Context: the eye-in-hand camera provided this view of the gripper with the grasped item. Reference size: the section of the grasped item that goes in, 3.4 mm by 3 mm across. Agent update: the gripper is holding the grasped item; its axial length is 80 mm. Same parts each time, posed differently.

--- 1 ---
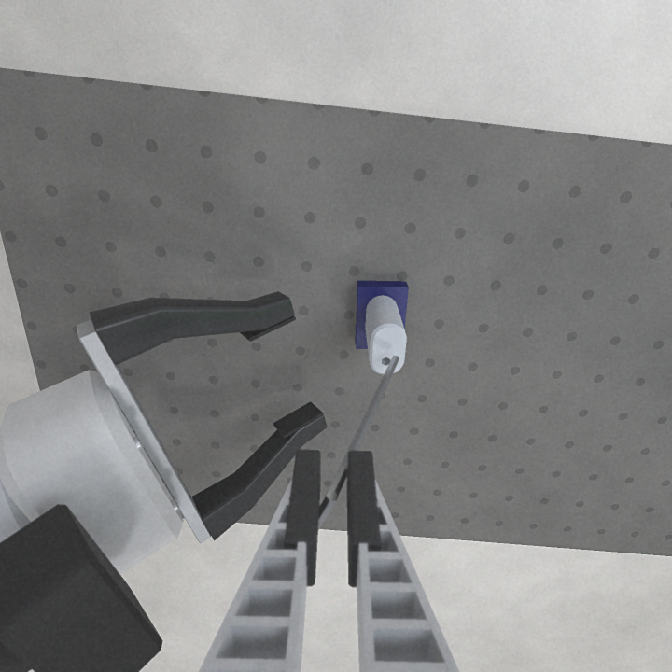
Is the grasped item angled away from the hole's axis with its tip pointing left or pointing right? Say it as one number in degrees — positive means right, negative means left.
+18.8
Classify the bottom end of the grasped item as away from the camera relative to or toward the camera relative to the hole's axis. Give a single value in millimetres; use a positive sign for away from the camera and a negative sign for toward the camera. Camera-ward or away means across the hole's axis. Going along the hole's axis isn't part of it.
-4
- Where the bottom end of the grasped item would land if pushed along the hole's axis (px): (394, 351)

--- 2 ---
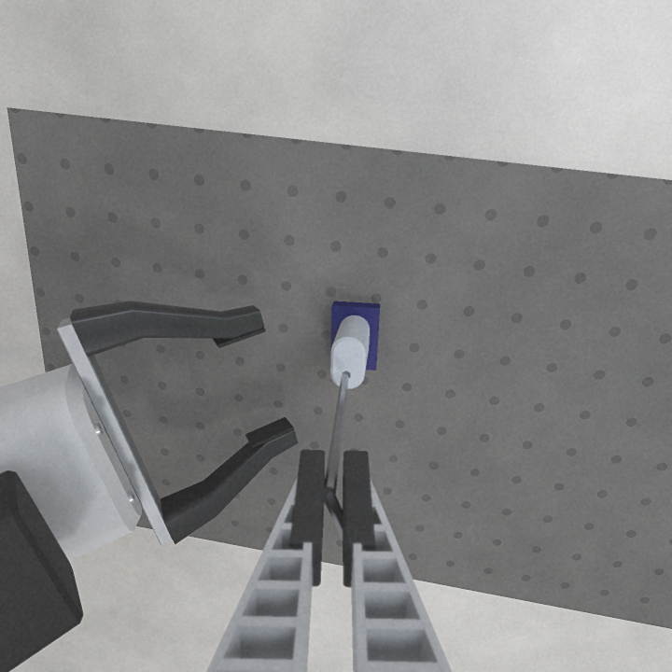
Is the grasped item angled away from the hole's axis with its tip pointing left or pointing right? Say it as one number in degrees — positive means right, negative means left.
-2.6
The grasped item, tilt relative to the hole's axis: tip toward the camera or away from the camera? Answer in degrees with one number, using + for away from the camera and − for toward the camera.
+2.8
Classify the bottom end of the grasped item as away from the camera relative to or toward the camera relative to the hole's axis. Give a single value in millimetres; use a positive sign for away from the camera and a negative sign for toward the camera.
-1
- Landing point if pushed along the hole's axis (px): (346, 372)

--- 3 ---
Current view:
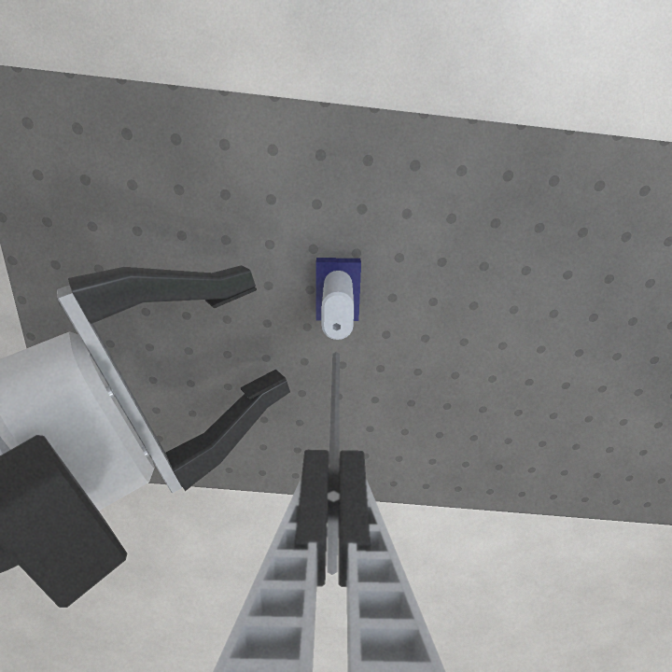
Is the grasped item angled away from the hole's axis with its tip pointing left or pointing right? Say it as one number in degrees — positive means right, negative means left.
0.0
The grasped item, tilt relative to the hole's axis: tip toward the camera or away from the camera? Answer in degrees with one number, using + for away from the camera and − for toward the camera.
0.0
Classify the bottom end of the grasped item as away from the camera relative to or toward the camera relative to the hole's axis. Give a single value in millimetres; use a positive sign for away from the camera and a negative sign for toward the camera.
0
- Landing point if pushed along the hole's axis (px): (336, 326)
